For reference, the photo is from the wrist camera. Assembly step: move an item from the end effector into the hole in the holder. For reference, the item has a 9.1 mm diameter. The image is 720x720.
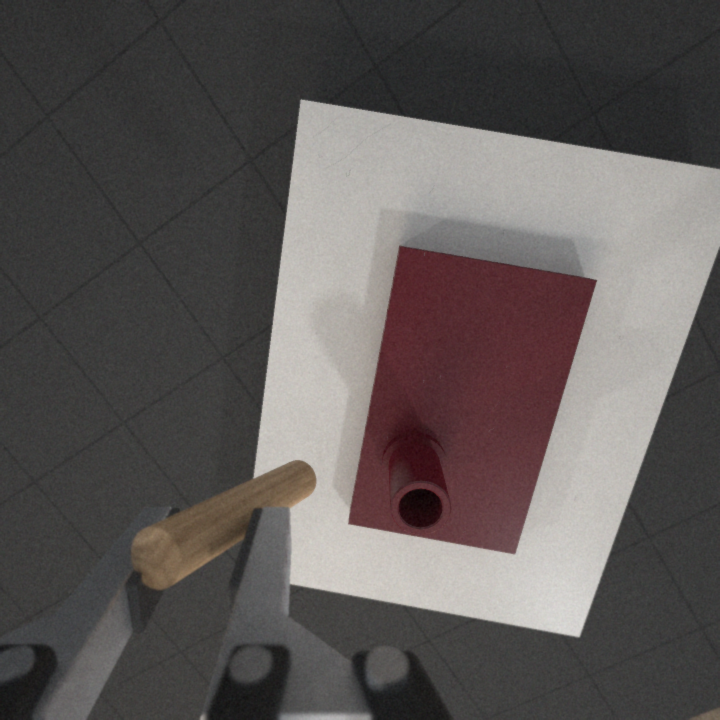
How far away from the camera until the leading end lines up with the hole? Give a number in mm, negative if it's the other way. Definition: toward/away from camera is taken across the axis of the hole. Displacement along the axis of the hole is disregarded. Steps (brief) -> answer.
Leading end at (298, 479), hole at (420, 508)
Gap along the axis ≈ 8.4 mm
Pushed straight in, it lands at (304, 462)
Its miss has a component of 36.8 px nearer to the camera
Scale that way ≈ 3.52 px/mm
Offset = 36.8 / 3.52 = 10.5 mm
Final answer: 10.5

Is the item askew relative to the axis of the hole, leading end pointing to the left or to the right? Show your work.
Leading end at (298, 479)
30 mm back along its center line: (223, 520)
If it were straight, that would be at (271, 563)
The difference has a component of 51.5 px to the left
At about 5.57 px/mm, that's 51.5 / 5.57 = 9.2 mm
Its back end leans asin(9.2 / 30) = 18° that way, so its leading end points to the right
Final answer: Right

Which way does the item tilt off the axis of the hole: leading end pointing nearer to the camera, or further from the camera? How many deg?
Further, 13°
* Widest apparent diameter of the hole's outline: 44 px
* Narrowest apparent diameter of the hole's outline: 38 px
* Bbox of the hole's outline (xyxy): [398, 489, 442, 528]
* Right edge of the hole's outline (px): (442, 510)
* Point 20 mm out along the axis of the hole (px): (428, 560)
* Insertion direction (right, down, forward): [0.06, -0.26, 0.96]
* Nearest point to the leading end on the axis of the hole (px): (423, 528)
